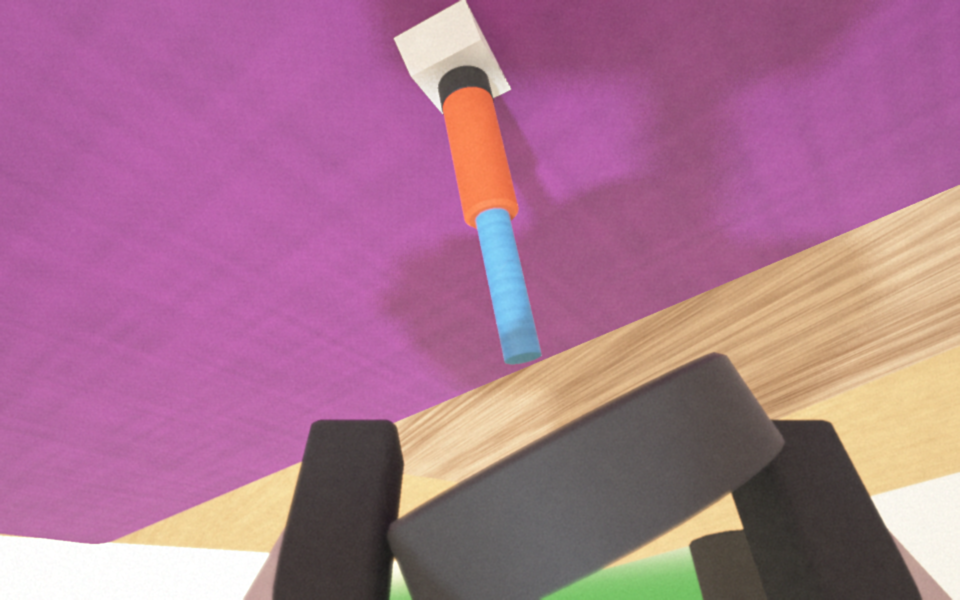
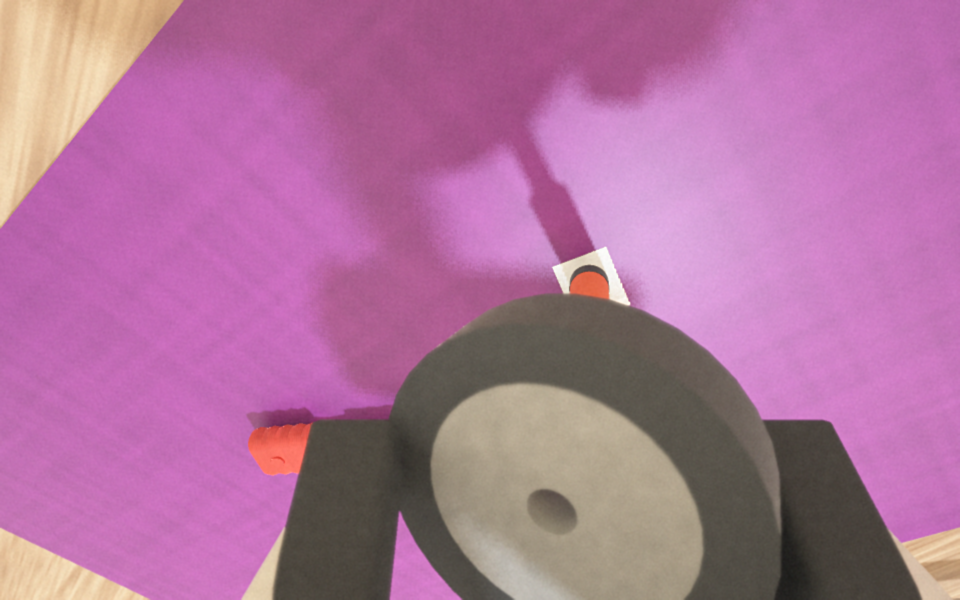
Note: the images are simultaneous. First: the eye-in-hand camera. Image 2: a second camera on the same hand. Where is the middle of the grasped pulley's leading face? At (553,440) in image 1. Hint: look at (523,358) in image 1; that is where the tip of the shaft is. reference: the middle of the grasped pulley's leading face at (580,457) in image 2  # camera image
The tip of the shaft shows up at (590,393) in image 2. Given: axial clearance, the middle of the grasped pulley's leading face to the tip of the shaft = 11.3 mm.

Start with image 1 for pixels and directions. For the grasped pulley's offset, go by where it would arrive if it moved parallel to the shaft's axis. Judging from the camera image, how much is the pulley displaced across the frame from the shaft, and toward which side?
1.5 mm toward the right
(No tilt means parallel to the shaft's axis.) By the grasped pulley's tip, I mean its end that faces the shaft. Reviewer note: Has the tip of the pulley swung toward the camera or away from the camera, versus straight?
The tip has swung 4° toward the camera.
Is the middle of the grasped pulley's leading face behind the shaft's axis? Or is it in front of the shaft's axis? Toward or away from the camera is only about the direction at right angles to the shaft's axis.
in front
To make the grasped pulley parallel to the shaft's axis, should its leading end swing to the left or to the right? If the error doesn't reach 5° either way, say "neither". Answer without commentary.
right
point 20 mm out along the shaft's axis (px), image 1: (558,519)
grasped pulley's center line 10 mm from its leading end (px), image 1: (596,521)
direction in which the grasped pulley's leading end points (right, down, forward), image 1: [-0.45, -0.84, 0.31]
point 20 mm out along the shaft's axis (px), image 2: (591,490)
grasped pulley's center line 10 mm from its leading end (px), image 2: (553,508)
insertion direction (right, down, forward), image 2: [0.18, -0.37, 0.91]
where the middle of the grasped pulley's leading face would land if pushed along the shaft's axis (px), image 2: (581,408)
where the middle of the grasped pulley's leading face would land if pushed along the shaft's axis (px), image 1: (533,351)
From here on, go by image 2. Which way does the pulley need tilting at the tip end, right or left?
Left
